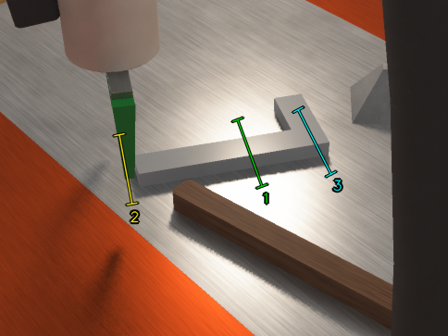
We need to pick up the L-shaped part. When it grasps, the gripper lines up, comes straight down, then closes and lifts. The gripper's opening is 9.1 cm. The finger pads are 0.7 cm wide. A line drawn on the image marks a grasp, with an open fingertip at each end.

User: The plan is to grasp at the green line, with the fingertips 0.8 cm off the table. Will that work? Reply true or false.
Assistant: true
